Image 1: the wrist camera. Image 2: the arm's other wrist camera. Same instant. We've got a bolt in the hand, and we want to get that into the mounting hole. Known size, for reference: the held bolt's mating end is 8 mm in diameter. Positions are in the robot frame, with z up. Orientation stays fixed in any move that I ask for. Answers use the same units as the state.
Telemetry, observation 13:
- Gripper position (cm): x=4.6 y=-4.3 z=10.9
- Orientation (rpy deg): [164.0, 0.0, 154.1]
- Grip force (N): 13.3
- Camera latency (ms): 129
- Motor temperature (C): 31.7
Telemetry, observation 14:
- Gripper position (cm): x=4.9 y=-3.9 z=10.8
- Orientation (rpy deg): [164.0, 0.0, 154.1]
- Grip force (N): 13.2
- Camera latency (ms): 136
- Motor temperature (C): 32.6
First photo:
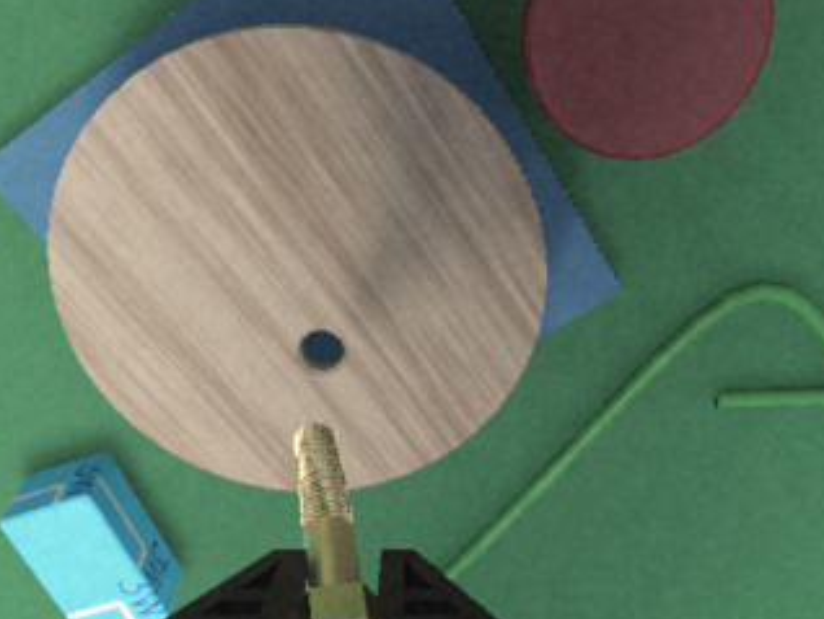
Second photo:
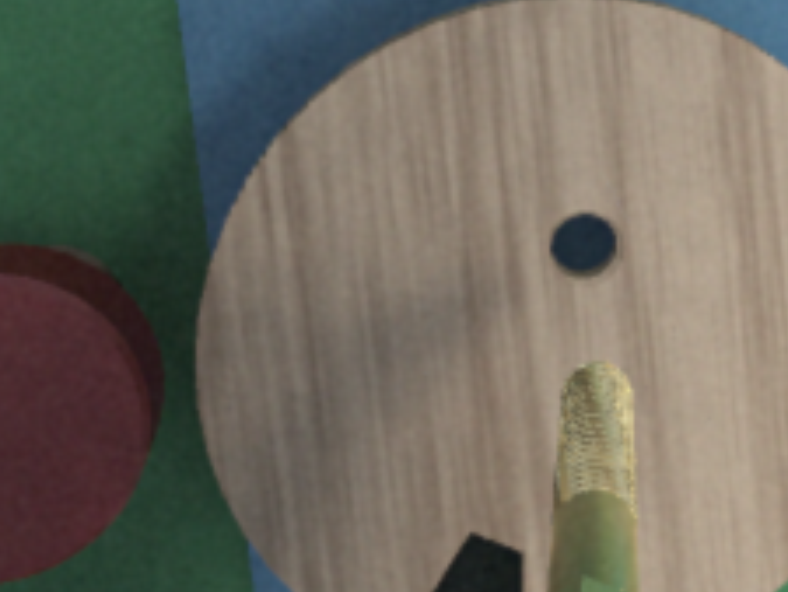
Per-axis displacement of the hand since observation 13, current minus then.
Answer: x=0.3 y=0.4 z=-0.1
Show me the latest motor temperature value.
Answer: 32.6 C
